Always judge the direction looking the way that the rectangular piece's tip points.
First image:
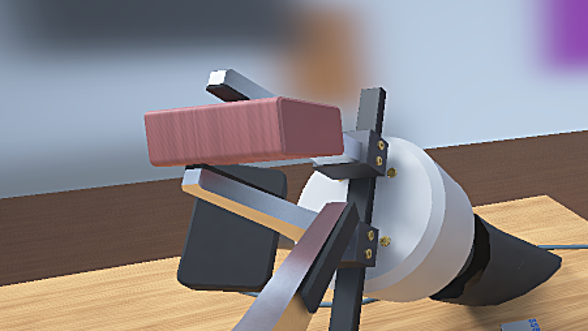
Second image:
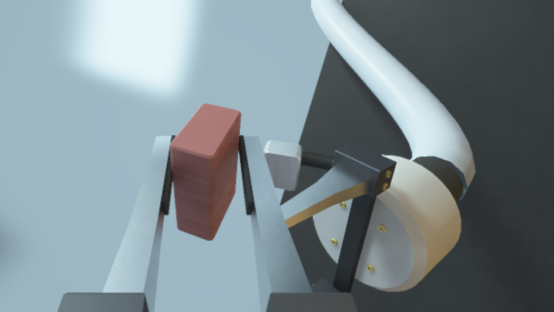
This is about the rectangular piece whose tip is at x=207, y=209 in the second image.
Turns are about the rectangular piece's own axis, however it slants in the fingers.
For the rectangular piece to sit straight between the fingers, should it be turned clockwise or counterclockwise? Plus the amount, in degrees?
Counterclockwise, 23 deg
